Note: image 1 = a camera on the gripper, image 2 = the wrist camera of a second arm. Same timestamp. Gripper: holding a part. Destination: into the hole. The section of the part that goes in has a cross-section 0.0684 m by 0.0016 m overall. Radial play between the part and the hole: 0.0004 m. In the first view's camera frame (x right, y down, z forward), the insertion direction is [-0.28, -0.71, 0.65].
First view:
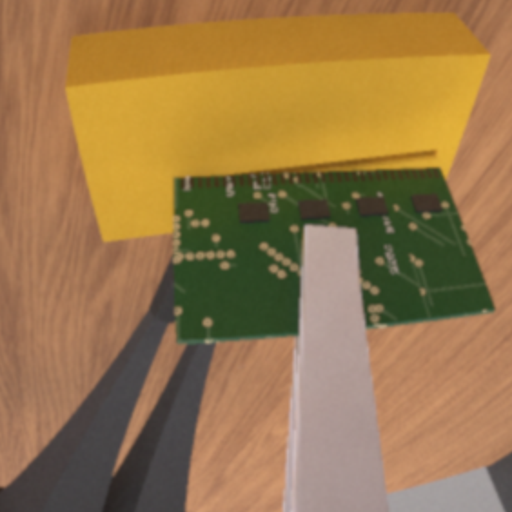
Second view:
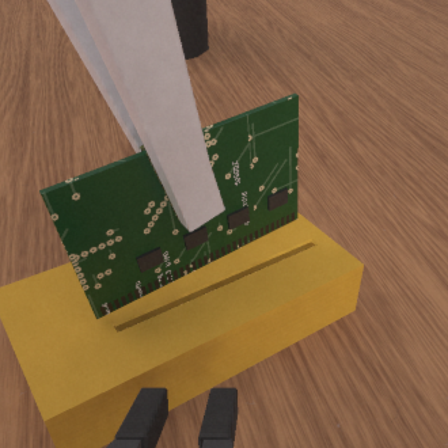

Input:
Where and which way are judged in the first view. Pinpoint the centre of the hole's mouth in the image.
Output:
(321, 168)

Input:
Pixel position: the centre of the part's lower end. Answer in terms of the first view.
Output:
(312, 173)

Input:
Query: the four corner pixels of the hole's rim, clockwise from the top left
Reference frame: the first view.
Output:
(191, 181), (436, 151), (434, 157), (192, 187)

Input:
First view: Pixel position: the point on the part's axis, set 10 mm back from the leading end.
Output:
(319, 204)

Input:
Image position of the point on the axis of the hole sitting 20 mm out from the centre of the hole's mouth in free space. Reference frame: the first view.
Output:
(344, 225)

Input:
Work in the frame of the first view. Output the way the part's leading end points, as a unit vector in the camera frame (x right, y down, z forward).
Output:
[-0.17, -0.74, 0.65]

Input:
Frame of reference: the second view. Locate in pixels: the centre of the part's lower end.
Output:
(204, 263)

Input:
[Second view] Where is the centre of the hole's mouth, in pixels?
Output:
(225, 280)

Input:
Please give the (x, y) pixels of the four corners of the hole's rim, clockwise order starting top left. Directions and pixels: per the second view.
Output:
(117, 323), (309, 240), (314, 244), (121, 329)

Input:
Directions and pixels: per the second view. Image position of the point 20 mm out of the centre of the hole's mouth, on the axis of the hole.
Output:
(223, 227)

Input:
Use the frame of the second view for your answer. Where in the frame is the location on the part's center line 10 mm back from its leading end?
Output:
(200, 239)

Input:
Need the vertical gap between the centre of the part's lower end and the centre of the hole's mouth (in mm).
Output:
6

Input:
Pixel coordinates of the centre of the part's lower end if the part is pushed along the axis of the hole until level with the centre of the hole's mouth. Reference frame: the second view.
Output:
(205, 277)

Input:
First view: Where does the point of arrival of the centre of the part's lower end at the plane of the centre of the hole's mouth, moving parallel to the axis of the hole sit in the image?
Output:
(306, 158)

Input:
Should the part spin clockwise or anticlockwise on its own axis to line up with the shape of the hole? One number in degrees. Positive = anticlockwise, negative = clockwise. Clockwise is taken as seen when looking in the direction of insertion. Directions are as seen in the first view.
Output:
0

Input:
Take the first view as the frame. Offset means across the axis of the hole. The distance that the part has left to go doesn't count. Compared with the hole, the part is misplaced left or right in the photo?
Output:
Left

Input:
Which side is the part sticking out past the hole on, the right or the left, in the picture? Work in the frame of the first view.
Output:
left

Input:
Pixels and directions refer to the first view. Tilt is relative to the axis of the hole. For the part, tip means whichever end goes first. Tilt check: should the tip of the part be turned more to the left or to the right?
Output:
left

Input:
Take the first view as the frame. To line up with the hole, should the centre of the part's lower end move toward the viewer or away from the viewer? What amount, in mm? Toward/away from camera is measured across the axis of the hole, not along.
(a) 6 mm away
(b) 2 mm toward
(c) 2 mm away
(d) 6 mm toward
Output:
a

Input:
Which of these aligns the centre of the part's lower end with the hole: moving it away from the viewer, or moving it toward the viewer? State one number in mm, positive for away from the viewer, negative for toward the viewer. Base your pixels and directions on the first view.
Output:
+6

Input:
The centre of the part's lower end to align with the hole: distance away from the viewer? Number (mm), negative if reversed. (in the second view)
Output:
-2

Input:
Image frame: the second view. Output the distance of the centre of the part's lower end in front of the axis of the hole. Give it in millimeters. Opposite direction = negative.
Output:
-2
